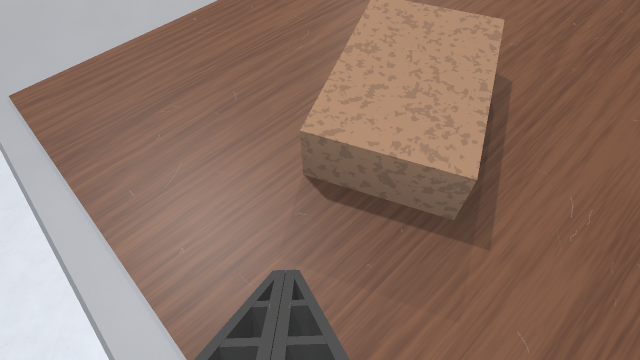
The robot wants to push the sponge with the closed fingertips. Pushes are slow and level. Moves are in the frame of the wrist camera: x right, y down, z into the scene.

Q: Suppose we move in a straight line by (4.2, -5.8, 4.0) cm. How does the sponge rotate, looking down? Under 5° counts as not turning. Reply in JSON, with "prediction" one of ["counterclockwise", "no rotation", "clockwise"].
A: {"prediction": "no rotation"}

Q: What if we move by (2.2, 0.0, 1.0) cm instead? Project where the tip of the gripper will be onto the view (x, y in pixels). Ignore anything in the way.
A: (354, 274)

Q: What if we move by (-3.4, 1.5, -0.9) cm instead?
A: (165, 341)

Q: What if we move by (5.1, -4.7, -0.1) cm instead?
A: (448, 133)
